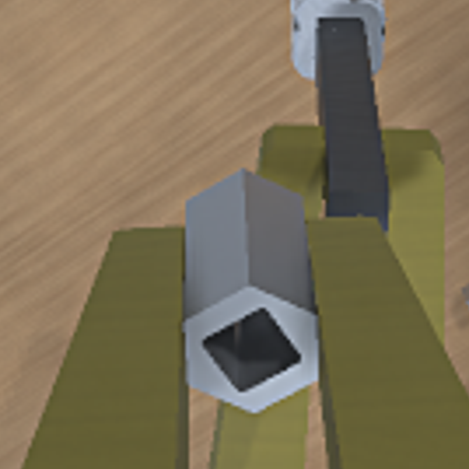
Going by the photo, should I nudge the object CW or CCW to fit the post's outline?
Nudge it 34° CW.
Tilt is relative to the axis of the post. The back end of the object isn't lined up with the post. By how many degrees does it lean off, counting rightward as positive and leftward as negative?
+2°
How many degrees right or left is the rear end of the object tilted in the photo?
2° right.
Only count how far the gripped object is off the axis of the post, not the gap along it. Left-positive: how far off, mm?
12 mm
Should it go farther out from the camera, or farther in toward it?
Farther out from the camera, 1 mm.
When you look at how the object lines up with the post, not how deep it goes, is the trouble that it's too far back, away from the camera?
No
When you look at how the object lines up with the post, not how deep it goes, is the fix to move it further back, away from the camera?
Yes
